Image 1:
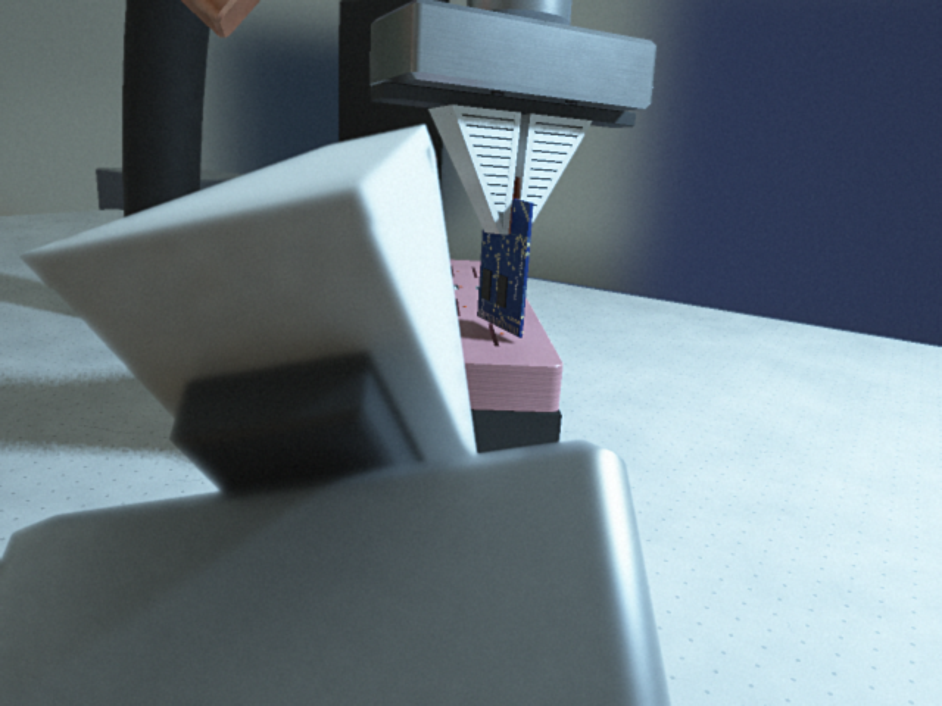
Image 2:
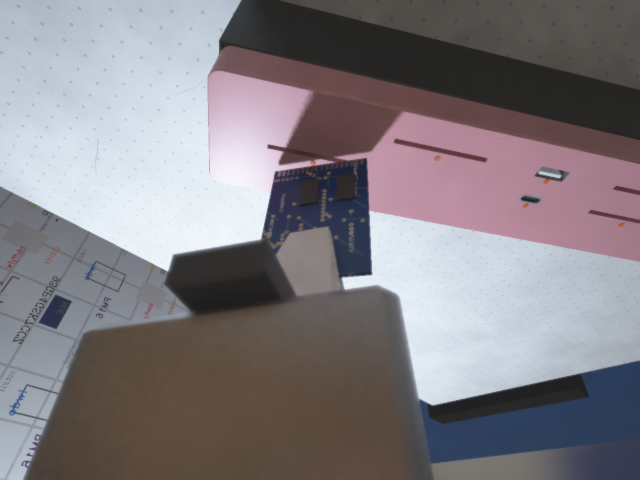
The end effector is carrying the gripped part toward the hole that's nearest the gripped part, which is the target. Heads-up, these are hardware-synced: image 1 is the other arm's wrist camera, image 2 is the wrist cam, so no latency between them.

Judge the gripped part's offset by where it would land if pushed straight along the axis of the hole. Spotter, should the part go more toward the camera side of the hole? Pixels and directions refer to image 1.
Yes
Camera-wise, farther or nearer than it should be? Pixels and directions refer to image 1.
Farther
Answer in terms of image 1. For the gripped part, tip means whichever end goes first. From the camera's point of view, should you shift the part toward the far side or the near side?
The near side
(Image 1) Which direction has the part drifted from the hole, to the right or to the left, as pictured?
It has drifted to the right.
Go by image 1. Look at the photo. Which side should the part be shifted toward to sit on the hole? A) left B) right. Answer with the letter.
A
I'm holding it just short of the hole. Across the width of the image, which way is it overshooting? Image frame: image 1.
To the right.
